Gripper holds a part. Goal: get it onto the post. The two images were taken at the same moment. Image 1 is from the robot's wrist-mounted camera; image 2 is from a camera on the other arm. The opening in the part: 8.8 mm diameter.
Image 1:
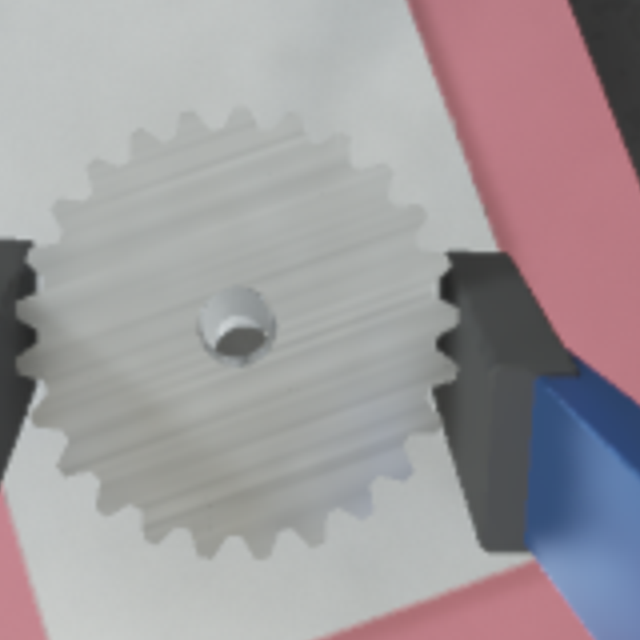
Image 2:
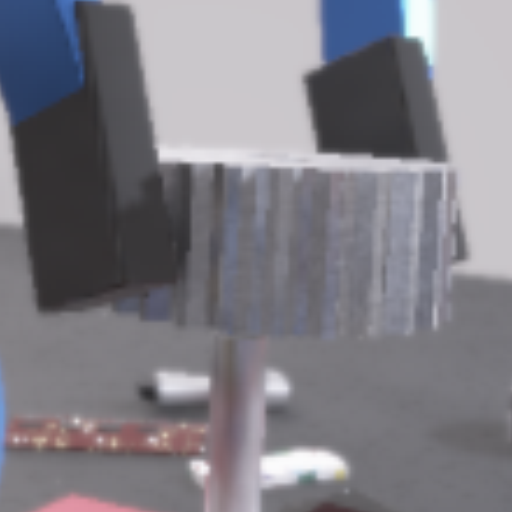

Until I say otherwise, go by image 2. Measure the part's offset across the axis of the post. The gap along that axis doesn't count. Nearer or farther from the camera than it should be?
nearer

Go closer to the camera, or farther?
Farther.

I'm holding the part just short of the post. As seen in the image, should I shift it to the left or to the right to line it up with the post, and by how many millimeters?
To the left, 4.1 mm

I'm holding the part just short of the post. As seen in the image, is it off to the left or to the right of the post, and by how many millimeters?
To the right, 4.1 mm
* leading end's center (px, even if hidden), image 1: [236, 321]
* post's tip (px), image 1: [244, 358]
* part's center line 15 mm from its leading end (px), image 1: [237, 325]
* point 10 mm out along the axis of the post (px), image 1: [245, 362]
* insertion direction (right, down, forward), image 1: [-0.01, 0.18, 0.98]
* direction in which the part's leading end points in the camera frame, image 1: [-0.01, 0.18, 0.98]
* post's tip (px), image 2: [241, 333]
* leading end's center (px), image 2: [271, 303]
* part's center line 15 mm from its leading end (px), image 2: [276, 197]
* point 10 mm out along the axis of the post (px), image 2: [244, 264]
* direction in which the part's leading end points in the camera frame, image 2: [-0.05, 0.99, 0.11]
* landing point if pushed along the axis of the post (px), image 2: [269, 338]
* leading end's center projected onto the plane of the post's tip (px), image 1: [236, 320]
